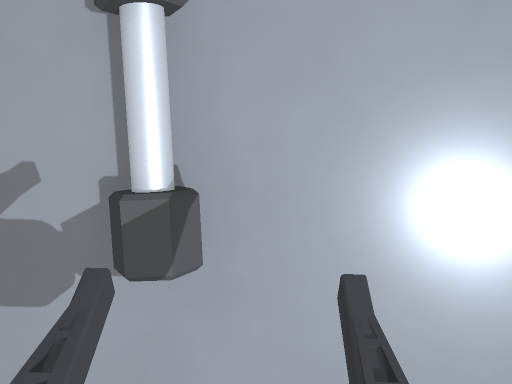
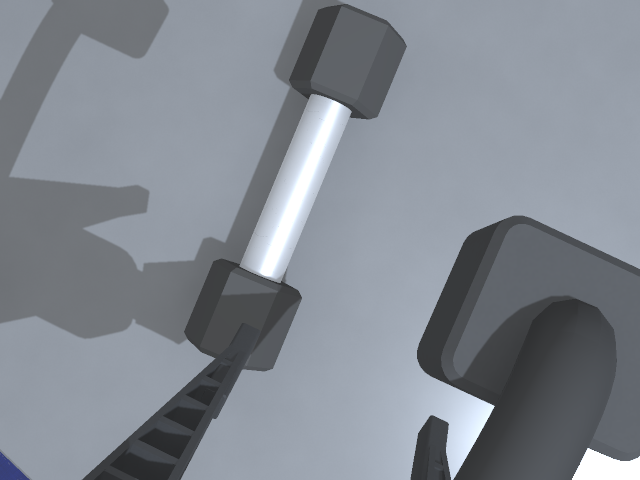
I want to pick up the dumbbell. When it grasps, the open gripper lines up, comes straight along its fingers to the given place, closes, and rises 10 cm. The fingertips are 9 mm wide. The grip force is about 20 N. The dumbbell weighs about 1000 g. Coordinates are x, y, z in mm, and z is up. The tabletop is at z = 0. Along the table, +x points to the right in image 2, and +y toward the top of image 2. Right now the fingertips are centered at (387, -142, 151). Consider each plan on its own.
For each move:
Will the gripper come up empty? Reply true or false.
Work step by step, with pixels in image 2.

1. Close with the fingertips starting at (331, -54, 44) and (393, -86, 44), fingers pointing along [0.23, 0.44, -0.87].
Open fingertips: (225, 173) and (346, 236)
Their height above the table: 44 mm
Way in: clear.
Between the pads: nothing. They close 9 mm short of it.
Answer: true

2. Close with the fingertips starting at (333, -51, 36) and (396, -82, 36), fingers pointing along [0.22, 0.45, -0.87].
Open fingertips: (232, 169) and (352, 228)
Their height above the table: 36 mm
Way in: clear.
The fingers overlap it by 1 mm from their tips.
They meet a corner or a slope.
That's too steep for friction to hold.
Answer: true

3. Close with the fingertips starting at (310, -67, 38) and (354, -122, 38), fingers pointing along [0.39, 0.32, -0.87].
Open fingertips: (187, 200) and (271, 304)
Their height above the table: 38 mm
Way in: a finger hits the dumbbell at (263, 326).
Answer: true

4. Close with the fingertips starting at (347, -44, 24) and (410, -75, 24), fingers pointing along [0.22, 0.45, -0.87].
Open fingertips: (259, 158) and (376, 215)
Their height above the table: 24 mm
Way in: clear.
The fingers overlap it by 14 mm from their tips.
Width at the pads: 23 mm
Once gripped, the pads press on it head-on.
Weight: about 1000 g
Center of mass: (295, 188)
The pads can hold that.
Answer: false

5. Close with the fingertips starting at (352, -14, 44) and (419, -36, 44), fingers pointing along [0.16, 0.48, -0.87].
Open fingertips: (267, 95) and (397, 138)
Their height above the table: 44 mm
Way in: clear.
Between the pads: nothing. They close 9 mm short of it.
Answer: true

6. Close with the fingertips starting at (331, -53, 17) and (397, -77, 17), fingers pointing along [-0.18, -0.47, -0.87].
Open fingertips: (232, 175) and (352, 220)
Their height above the table: 17 mm
Way in: clear.
The fingers overlap it by 23 mm from their tips.
Width at the pads: 23 mm
Once gripped, the pads press on it head-on.
Weight: about 1000 g
Center of mass: (295, 188)
The pads can hold that.
Answer: false

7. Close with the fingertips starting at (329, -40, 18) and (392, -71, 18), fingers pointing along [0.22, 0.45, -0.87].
Open fingertips: (229, 152) and (344, 209)
Their height above the table: 18 mm
Way in: clear.
The fingers overlap it by 22 mm from their tips.
Width at the pads: 24 mm
Once gripped, the pads press on it head-on.
Weight: about 1000 g
Center of mass: (295, 188)
The pads can hold that.
Answer: false
